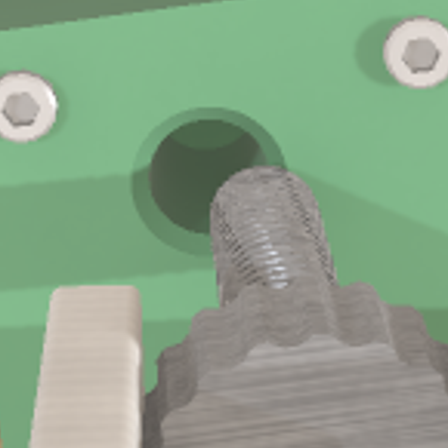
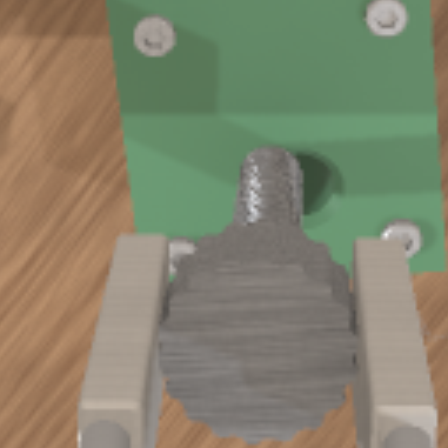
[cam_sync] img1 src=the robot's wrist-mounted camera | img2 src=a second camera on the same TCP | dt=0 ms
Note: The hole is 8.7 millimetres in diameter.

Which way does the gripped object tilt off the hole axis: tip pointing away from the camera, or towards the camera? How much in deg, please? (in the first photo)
towards, 4.0 degrees
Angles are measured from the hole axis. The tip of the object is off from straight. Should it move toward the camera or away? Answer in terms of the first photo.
away
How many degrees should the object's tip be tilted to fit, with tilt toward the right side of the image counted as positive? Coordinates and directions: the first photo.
1.7°
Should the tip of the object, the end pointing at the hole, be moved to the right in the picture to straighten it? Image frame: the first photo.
Yes
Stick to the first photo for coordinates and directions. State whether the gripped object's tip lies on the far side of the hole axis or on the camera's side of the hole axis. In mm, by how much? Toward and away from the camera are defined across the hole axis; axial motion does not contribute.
far side, 2.6 mm
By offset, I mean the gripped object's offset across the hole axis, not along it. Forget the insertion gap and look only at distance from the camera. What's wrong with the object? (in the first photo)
Too far from the camera.
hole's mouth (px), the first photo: [209, 182]
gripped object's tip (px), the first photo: [263, 214]
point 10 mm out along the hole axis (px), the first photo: [211, 227]
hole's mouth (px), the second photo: [300, 190]
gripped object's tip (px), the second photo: [270, 173]
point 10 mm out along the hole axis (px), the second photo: [302, 231]
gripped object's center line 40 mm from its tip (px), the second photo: [257, 349]
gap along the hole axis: 0.4 mm
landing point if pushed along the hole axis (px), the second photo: [270, 172]
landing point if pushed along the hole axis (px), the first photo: [263, 212]
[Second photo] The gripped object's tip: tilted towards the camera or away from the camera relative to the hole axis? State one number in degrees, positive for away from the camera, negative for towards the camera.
3.9
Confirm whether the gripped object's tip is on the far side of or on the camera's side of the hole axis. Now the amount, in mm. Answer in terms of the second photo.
camera's side, 2.6 mm
